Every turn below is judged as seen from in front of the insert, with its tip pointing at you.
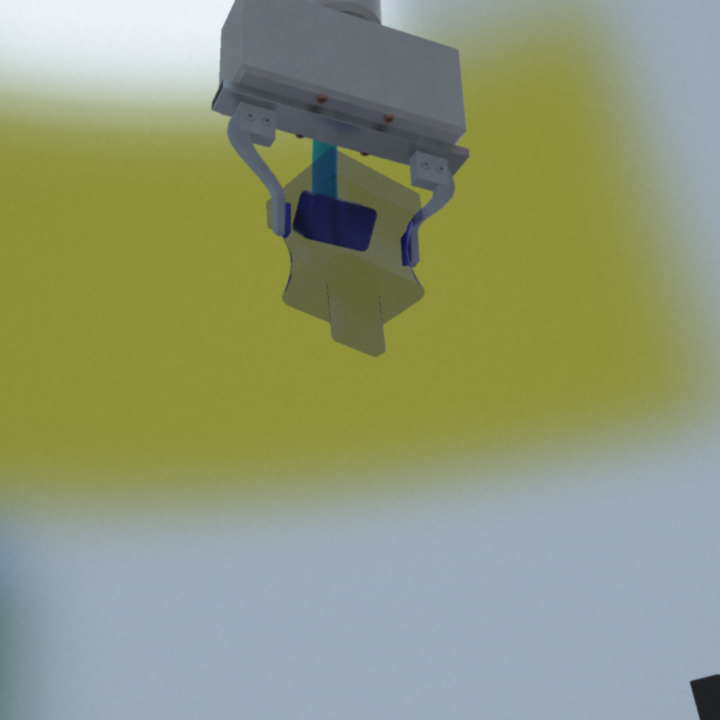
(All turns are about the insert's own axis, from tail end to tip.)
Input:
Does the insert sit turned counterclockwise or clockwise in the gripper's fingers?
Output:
clockwise
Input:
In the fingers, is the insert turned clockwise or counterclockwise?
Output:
clockwise
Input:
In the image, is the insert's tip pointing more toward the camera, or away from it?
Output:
toward
